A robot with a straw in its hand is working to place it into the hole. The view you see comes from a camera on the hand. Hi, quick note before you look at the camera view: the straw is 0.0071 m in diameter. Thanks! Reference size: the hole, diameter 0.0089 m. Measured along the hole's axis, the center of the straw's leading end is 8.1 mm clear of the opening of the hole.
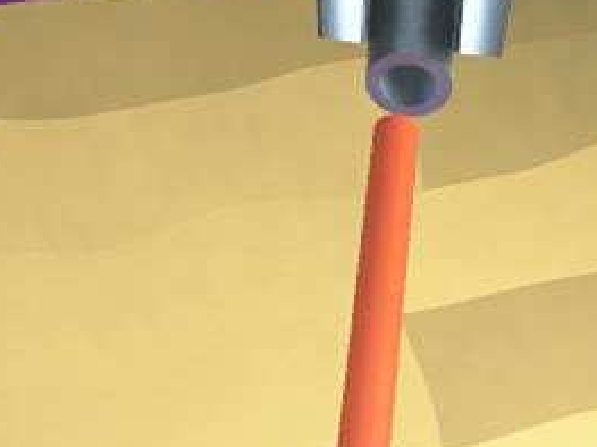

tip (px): (396, 131)
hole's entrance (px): (408, 85)
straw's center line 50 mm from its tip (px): (368, 406)
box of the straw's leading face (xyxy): [373, 114, 418, 147]
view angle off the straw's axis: 46°
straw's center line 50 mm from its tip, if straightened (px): (381, 412)
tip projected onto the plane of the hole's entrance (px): (398, 91)

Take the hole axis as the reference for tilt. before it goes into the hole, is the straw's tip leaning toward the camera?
no

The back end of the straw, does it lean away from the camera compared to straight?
No

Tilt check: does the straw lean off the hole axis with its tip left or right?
right
